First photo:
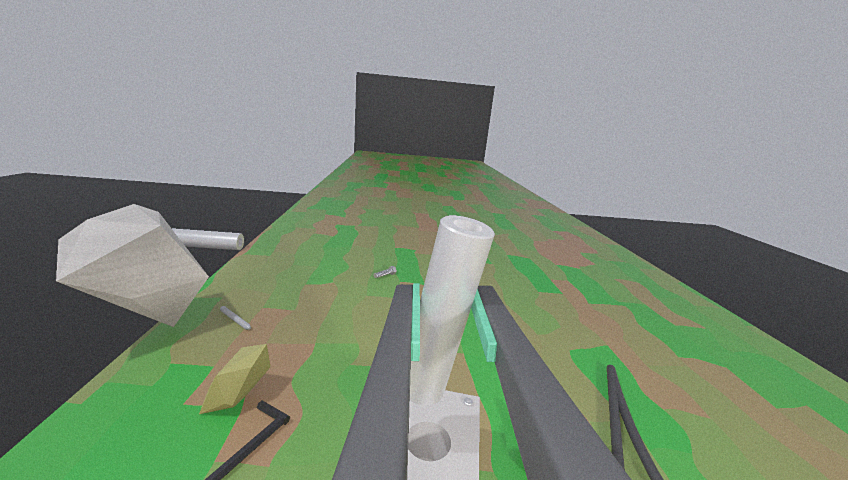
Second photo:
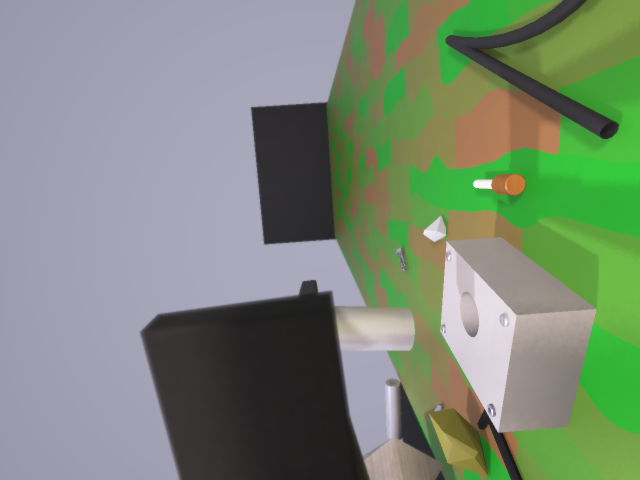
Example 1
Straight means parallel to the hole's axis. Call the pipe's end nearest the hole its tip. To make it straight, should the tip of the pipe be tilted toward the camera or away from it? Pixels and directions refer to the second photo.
The tip should be tilted 6.0° toward the camera.
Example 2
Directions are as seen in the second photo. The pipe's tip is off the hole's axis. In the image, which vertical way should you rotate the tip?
Up
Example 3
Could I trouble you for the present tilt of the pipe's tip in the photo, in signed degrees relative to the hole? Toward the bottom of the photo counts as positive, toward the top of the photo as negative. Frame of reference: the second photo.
+5.1°
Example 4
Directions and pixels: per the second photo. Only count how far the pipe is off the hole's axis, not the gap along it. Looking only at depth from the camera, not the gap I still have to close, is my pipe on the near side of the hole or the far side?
It's on the far side.
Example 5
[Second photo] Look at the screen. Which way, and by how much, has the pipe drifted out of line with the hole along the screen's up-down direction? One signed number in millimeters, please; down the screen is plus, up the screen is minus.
+4.1 mm
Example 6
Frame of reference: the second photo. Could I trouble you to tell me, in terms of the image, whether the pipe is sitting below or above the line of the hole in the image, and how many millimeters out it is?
Below, 4.1 mm
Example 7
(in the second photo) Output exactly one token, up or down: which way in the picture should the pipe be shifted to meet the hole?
up
